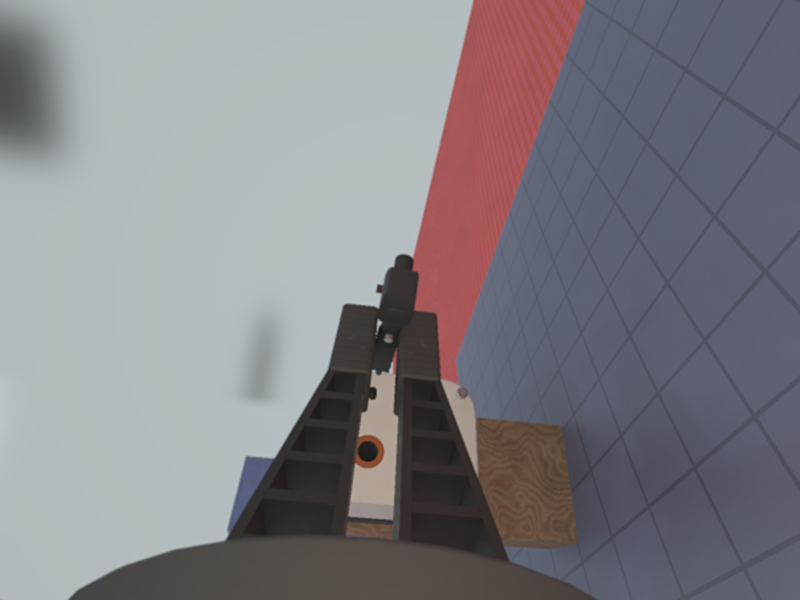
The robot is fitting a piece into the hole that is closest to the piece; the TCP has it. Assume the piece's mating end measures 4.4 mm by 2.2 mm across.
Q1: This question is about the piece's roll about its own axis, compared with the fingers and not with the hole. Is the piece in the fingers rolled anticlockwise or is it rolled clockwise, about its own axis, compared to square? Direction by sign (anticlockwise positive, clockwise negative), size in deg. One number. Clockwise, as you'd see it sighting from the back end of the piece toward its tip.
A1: -4
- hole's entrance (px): (372, 393)
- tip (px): (379, 369)
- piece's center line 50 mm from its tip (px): (402, 282)
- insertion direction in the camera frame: [-0.14, 0.53, 0.83]
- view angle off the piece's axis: 25°
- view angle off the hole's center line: 22°
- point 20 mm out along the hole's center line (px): (378, 370)
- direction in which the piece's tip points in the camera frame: [-0.15, 0.53, 0.83]

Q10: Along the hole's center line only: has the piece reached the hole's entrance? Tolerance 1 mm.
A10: no
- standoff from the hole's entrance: 21.8 mm
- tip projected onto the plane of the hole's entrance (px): (372, 394)
